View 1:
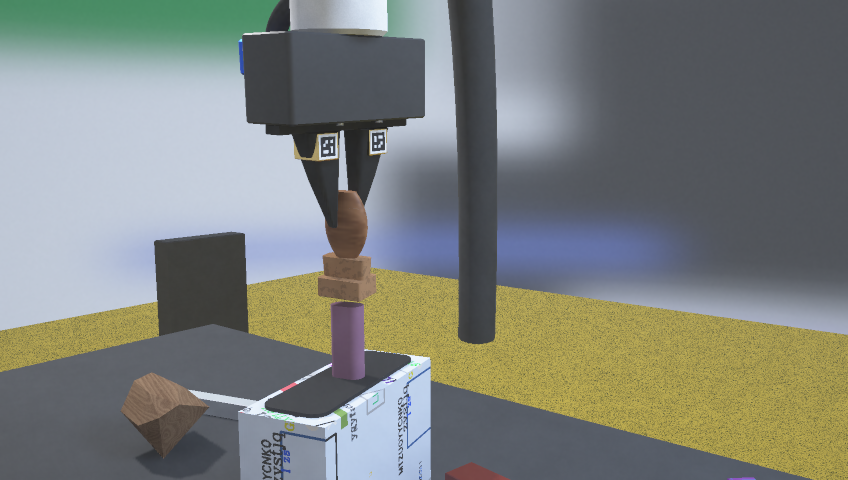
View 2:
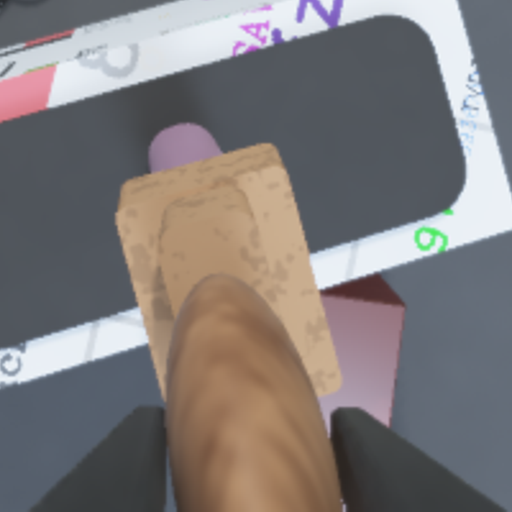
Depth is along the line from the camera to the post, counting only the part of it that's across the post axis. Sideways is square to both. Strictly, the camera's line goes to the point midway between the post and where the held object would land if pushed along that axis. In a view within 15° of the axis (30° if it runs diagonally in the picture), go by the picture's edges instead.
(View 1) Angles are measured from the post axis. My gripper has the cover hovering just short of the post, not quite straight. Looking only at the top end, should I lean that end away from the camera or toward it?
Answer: Away from the camera.

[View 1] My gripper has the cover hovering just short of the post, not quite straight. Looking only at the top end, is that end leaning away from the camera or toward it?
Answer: Toward the camera.

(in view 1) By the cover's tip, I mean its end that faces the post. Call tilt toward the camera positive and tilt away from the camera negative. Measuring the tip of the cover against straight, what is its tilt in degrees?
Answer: -6°
